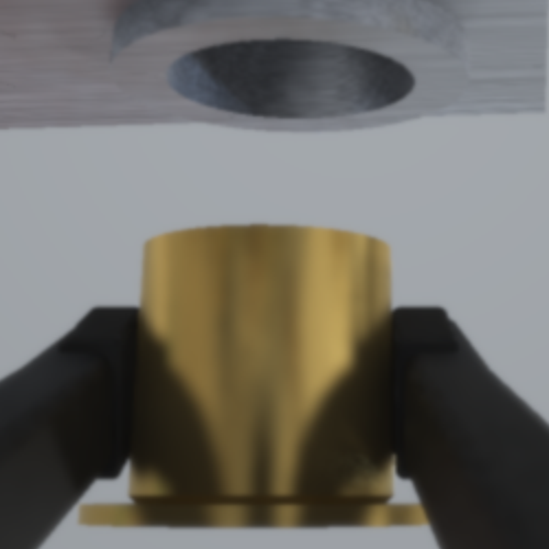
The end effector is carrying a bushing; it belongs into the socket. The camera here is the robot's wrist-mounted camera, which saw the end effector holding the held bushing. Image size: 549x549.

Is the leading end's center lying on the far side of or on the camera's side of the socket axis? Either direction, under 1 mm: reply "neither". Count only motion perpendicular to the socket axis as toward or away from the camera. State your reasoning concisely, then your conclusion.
Leading end at (267, 250), socket at (290, 82)
Gap along the axis ≈ 19.5 mm
Pushed straight in, it lands at (273, 94)
Its miss has a component of 12.4 px away from the camera
Scale that way ≈ 2.54 px/mm
Offset = 12.4 / 2.54 = 4.9 mm
Answer: far side
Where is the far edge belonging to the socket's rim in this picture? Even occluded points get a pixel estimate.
(288, 118)
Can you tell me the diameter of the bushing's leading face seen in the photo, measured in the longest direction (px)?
247
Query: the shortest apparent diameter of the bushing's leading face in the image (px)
46
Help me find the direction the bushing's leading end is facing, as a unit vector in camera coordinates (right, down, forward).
[0.00, -0.94, 0.35]
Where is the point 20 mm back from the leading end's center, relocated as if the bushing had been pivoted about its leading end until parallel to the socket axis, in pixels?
(261, 425)
